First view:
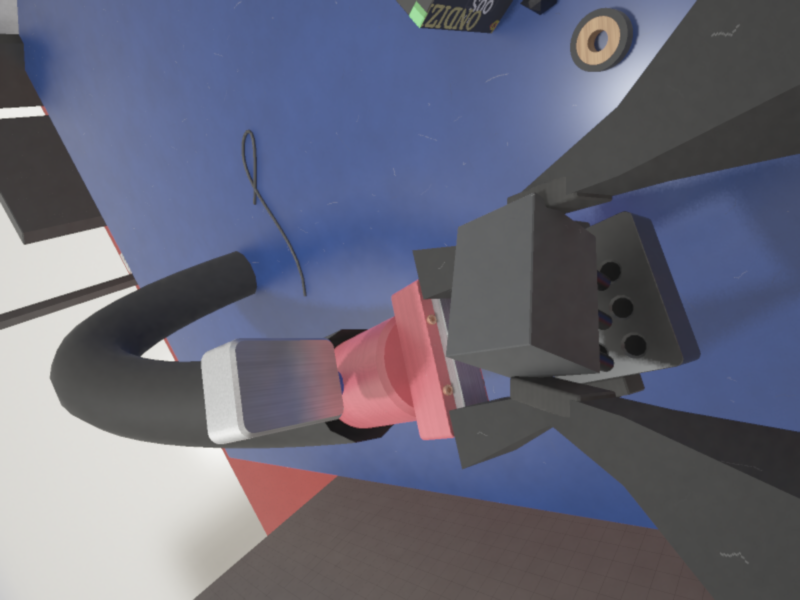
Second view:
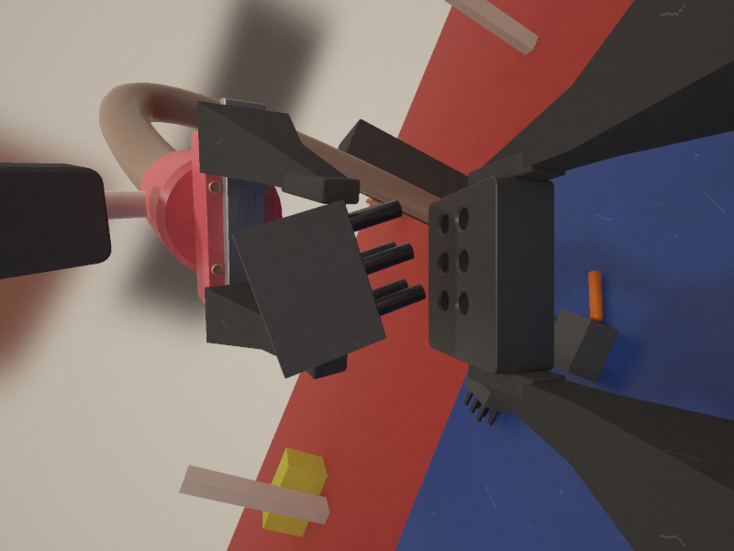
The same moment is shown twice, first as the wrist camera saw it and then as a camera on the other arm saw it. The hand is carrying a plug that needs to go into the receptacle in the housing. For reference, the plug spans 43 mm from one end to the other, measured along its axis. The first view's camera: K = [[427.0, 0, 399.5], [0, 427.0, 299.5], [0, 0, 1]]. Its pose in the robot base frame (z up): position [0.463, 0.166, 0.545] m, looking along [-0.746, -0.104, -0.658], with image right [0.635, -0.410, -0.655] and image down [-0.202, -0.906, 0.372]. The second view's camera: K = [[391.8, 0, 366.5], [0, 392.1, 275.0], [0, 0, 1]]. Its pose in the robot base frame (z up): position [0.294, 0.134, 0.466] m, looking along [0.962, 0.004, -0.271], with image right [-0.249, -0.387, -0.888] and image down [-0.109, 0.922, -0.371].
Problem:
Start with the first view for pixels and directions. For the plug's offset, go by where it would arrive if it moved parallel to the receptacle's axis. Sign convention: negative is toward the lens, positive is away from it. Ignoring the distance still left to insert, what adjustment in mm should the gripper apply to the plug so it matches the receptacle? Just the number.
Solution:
1.2
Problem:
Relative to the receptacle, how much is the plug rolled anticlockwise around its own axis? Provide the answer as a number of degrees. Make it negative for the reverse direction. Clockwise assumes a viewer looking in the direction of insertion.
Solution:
-7
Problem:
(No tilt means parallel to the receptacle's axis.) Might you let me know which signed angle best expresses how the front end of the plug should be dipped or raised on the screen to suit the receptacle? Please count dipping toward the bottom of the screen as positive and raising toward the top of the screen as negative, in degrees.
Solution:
-19°
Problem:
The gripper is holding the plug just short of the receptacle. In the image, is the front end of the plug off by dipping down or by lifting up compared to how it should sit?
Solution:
down
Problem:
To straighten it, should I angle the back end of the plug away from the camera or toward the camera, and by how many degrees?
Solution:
Toward the camera, 3 degrees
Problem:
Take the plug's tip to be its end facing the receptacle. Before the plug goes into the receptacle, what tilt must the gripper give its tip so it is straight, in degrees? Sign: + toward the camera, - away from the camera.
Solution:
-3°
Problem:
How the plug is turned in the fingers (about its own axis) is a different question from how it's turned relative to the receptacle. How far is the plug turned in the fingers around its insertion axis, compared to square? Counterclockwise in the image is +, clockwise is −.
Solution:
11°
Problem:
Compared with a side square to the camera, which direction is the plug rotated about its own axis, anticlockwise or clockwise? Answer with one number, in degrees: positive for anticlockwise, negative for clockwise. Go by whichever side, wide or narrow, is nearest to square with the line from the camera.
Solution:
34
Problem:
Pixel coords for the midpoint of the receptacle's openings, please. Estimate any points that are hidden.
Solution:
(602, 313)
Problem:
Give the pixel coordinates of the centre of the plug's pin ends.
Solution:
(584, 325)
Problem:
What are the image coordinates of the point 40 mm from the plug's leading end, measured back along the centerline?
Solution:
(495, 280)
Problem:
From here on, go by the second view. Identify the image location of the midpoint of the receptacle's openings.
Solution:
(452, 261)
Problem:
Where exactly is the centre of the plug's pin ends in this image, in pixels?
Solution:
(402, 249)
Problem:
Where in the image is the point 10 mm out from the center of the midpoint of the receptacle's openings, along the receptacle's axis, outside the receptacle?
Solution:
(420, 261)
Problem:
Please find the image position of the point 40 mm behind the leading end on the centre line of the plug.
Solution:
(267, 296)
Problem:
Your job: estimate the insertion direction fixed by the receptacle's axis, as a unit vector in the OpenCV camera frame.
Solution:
[0.97, 0.00, 0.25]
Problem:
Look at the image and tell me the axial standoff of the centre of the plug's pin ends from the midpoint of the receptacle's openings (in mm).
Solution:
15.5 mm
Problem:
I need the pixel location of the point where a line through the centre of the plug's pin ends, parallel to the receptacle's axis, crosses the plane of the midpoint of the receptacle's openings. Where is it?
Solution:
(451, 250)
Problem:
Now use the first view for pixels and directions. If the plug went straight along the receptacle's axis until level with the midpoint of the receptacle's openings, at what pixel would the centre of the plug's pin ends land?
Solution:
(607, 323)
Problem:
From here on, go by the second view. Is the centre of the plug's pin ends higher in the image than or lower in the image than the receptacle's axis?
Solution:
Higher
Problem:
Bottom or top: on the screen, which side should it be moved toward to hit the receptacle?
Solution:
bottom
